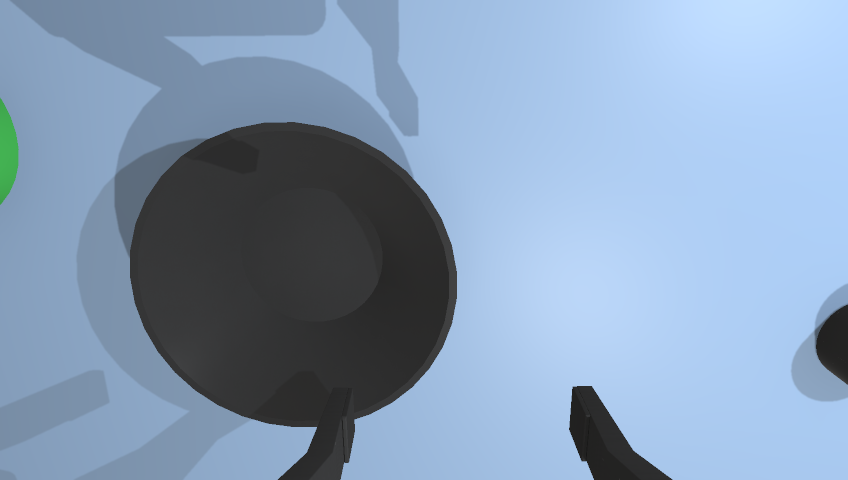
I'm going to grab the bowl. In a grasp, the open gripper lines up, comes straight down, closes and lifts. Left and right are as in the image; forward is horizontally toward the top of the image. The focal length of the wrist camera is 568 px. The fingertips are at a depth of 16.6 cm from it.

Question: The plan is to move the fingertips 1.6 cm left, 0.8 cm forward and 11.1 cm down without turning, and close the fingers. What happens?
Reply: It swings in the fingers, since they grip too far from its center of mass.

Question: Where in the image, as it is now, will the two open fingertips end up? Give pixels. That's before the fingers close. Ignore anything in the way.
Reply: [346, 259] and [479, 258]
